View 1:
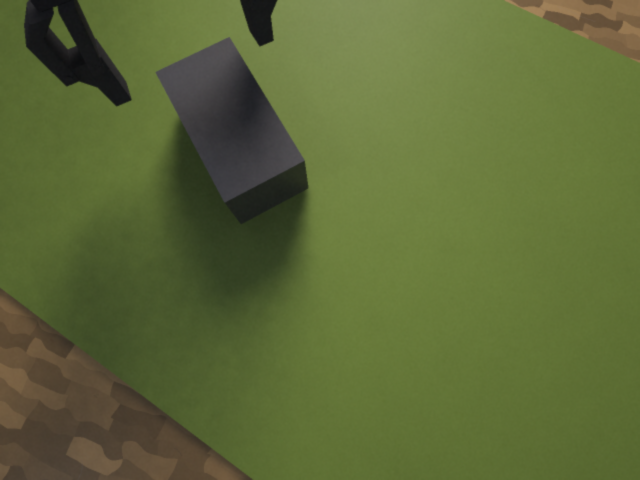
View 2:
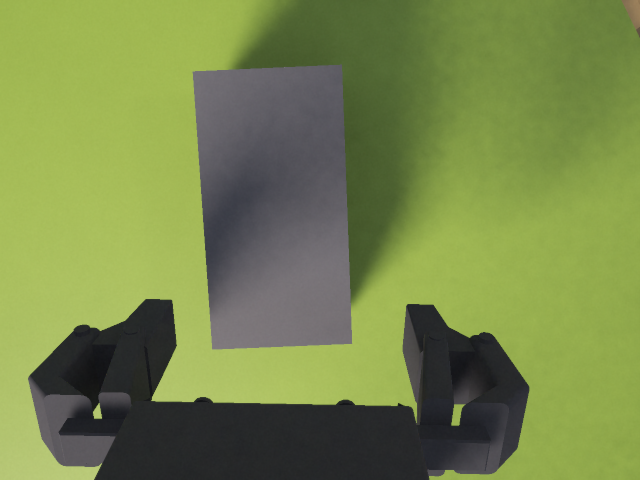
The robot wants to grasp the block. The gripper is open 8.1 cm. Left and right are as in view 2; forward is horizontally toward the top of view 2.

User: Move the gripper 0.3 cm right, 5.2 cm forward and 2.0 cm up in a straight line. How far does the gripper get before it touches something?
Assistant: All the way
